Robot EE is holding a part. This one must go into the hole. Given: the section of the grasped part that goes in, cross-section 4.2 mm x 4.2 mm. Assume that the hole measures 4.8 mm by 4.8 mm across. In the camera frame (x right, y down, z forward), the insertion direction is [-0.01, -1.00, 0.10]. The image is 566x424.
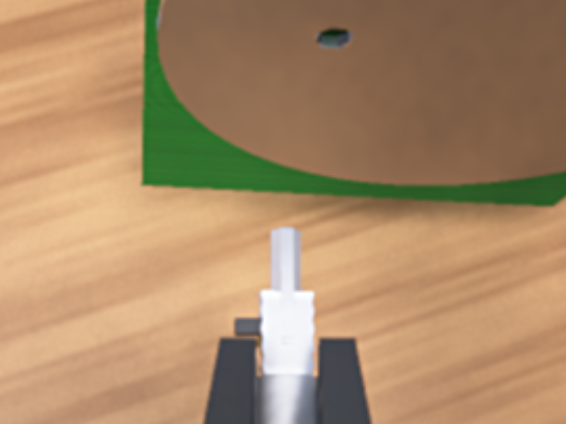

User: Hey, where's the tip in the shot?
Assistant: (285, 232)
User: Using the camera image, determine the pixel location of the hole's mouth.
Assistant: (334, 38)
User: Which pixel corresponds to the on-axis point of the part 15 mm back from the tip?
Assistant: (286, 335)
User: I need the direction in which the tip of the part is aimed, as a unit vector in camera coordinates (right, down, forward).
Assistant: [-0.01, -1.00, 0.10]
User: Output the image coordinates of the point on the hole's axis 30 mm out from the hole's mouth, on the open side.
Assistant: (337, 246)
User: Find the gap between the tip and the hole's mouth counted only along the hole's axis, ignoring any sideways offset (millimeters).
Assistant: 27
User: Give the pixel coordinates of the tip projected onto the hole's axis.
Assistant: (337, 221)
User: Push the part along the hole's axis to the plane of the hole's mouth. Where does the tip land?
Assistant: (283, 55)
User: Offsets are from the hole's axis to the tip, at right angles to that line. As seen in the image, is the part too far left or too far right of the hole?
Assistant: Too far left
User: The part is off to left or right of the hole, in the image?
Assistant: Left
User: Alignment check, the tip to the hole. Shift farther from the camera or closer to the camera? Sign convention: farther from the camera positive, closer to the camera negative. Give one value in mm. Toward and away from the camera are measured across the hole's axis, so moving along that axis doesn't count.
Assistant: -4
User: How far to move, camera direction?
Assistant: 4 mm toward the camera.
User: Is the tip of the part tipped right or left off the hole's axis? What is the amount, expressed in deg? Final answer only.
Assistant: 0°
